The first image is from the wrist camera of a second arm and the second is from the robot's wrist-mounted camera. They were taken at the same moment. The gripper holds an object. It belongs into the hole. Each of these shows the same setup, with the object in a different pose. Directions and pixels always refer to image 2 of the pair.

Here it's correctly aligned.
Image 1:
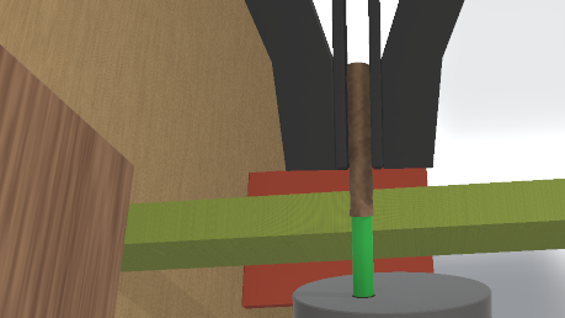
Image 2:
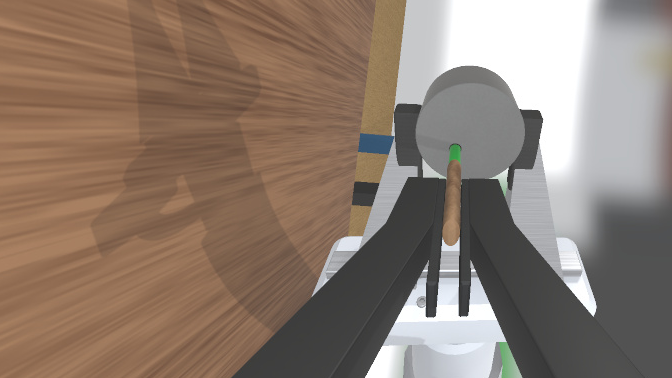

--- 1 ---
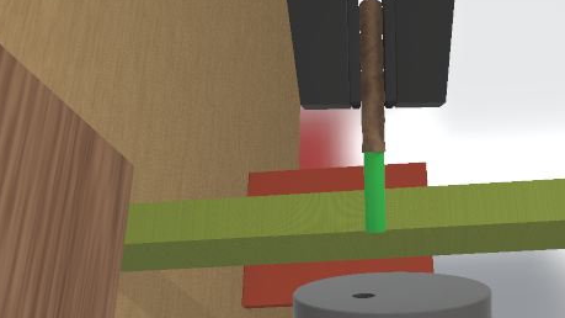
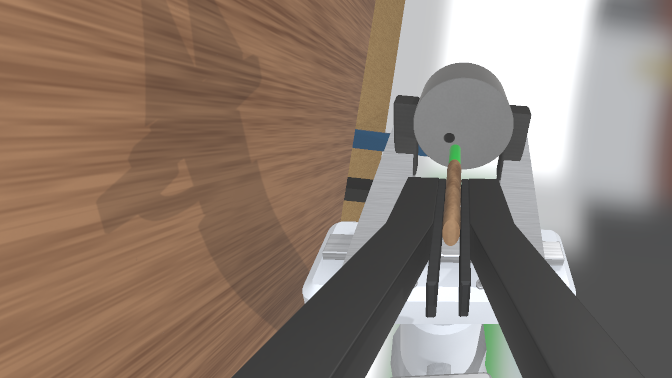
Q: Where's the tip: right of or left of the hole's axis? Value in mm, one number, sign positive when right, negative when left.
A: 2.4
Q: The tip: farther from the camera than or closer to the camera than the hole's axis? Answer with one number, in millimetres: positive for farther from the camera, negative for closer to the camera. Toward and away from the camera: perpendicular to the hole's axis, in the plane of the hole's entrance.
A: -1.4

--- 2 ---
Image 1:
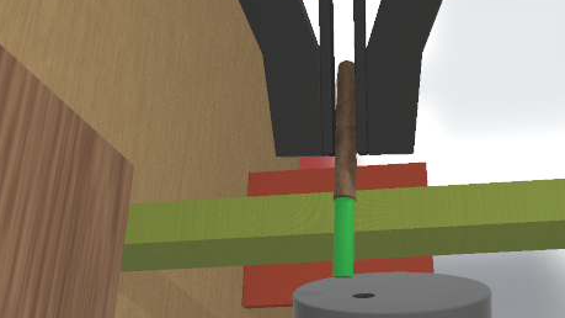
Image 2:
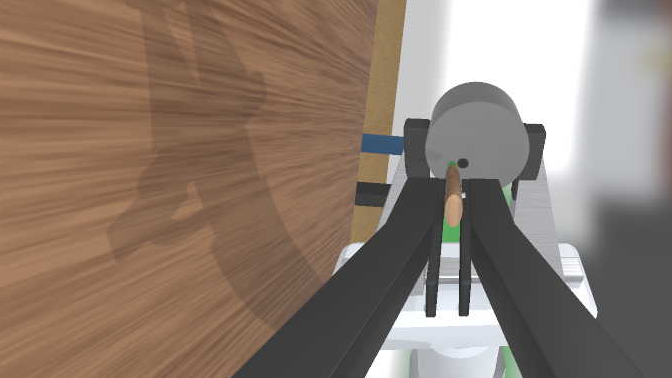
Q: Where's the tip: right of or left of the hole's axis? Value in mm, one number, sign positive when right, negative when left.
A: -3.7
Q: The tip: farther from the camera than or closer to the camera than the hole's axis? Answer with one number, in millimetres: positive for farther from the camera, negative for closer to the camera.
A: -0.8

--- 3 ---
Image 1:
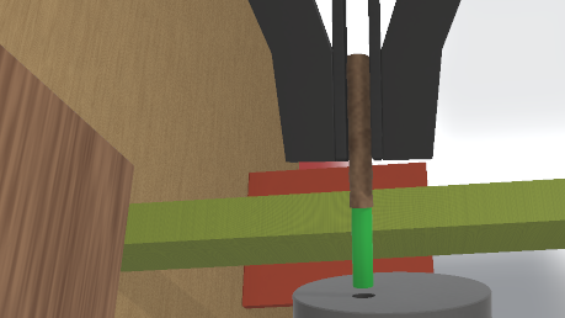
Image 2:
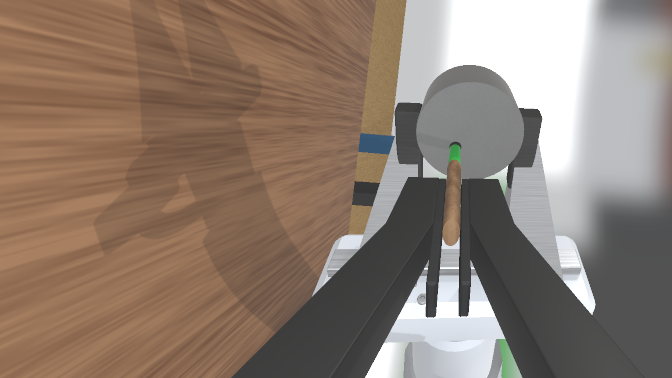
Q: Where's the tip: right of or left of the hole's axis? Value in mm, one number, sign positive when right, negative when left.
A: 0.0
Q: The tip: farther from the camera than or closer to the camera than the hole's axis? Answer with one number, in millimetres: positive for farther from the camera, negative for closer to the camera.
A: -0.1

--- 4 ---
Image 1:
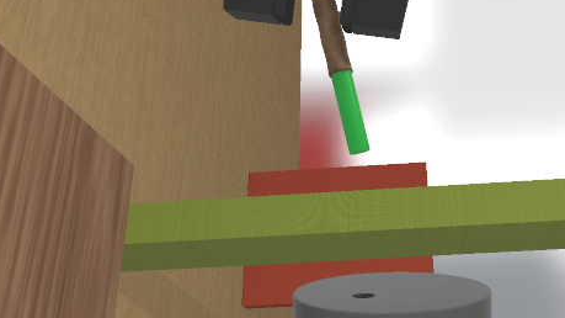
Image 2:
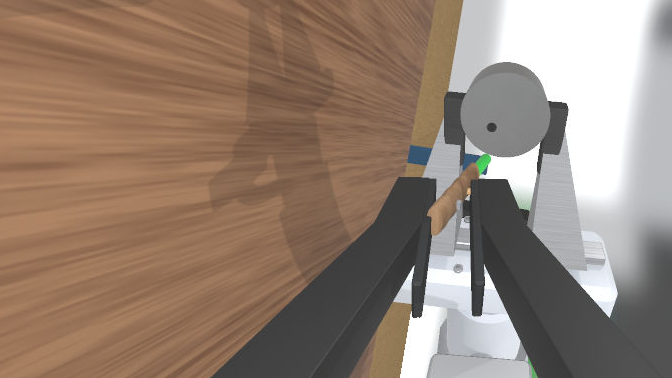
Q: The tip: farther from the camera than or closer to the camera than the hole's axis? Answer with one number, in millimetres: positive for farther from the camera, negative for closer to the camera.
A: 1.7

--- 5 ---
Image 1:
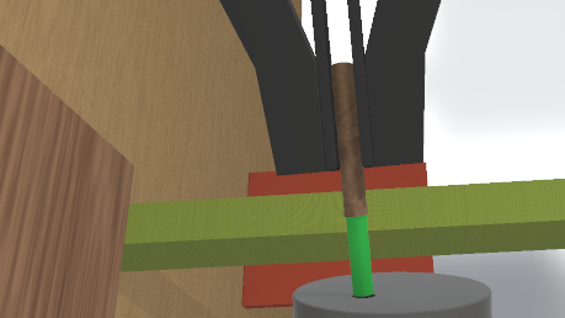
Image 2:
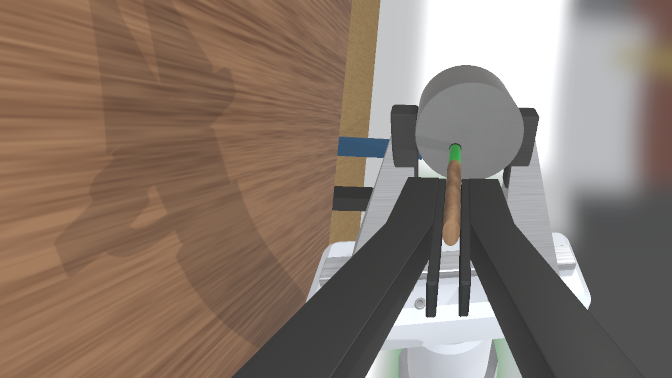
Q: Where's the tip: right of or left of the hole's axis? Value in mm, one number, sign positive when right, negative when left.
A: 0.0
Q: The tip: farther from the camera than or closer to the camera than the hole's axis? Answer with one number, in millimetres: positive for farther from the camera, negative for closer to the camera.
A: 0.0
